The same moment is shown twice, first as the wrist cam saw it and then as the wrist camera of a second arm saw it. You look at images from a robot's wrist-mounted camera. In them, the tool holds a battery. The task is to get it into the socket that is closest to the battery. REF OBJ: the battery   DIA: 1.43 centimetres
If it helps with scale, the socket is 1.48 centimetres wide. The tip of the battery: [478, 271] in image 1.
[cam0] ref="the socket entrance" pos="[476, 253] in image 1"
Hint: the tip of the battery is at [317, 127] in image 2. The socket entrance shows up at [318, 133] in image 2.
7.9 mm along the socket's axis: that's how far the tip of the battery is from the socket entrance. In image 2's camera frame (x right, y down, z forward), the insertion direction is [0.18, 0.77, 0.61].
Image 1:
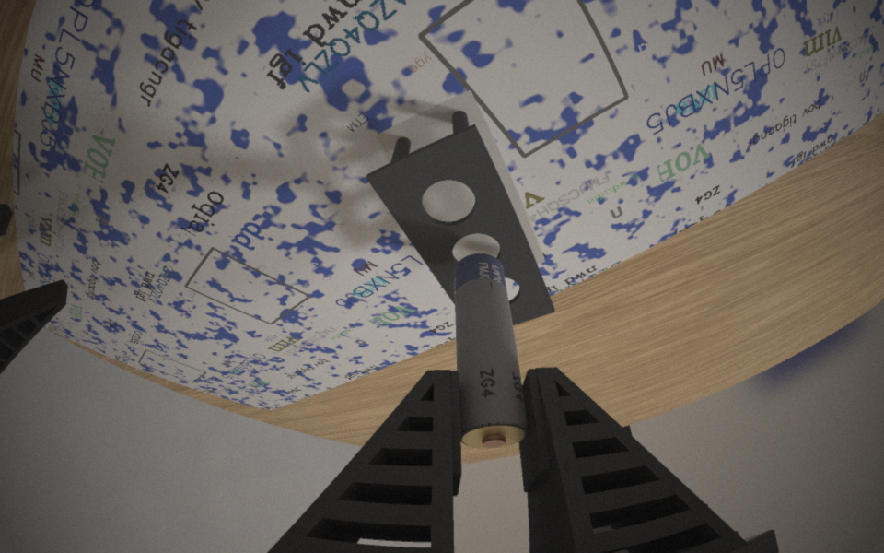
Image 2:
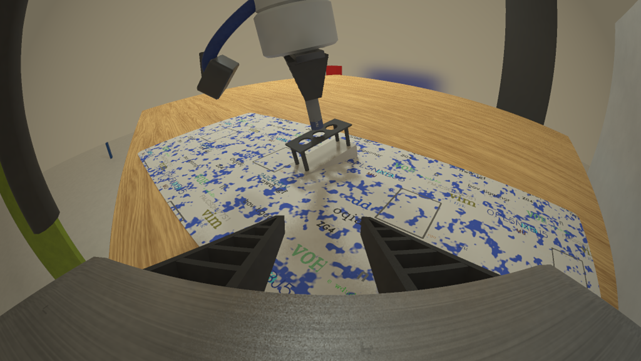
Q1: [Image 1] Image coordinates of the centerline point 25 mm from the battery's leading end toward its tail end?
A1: [485, 341]
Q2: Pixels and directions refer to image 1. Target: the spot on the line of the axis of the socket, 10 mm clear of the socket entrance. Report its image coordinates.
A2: [479, 275]
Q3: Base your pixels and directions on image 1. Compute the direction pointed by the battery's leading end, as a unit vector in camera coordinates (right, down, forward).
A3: [0.00, -0.69, 0.73]
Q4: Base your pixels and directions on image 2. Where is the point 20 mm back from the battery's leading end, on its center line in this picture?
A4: [314, 111]
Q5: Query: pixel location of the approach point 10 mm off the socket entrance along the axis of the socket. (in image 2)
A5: [316, 125]
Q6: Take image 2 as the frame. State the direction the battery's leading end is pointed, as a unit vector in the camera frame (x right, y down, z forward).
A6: [0.18, 0.77, 0.61]
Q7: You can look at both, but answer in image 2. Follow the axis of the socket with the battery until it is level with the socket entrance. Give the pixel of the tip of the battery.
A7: [318, 133]
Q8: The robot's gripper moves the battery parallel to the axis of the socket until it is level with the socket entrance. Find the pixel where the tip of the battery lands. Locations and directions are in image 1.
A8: [476, 253]
